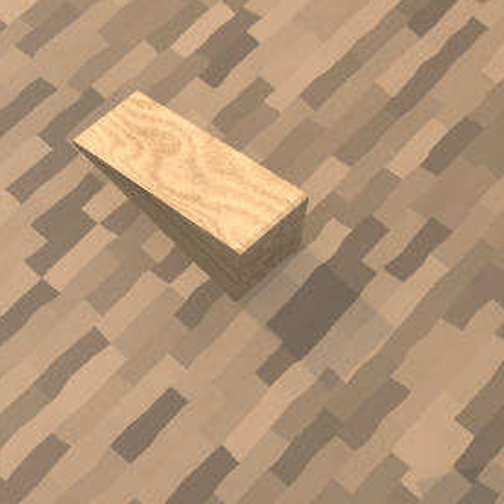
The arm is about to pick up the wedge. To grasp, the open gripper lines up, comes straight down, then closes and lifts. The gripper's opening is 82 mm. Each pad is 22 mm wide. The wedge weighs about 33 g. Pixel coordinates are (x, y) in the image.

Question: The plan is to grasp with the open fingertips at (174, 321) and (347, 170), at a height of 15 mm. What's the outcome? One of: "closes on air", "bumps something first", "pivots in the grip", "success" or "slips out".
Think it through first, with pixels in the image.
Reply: Way in: clear.
The fingers overlap it by 23 mm from their tips.
Width at the pads: 30 mm
Once gripped, the pads press on it head-on.
Weight: about 33 g
Center of mass: (208, 199), 25 mm horizontally from the middle of where it's gripped
The pads can hold that.
Answer: success
